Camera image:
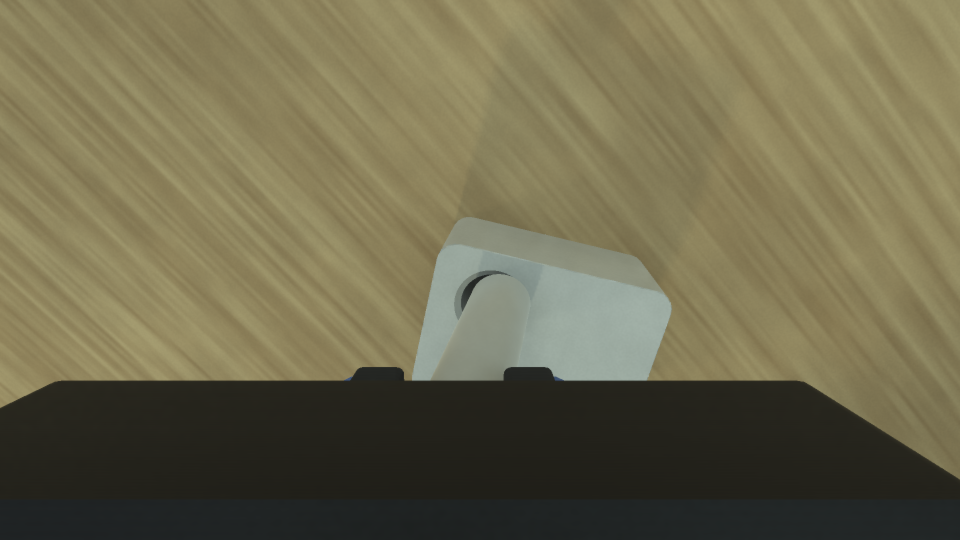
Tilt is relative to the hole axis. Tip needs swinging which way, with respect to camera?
Away from the camera.
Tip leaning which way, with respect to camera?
Toward the camera.
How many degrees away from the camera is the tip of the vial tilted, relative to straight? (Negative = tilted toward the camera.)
-4°
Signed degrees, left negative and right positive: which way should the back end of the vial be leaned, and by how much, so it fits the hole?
+5°
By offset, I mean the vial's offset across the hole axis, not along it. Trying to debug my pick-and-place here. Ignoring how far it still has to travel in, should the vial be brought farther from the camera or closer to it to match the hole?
Farther
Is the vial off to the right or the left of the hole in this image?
The right
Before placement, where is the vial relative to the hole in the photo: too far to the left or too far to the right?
It's too far to the right.
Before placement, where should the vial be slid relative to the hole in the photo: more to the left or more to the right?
It should be slid more to the left.
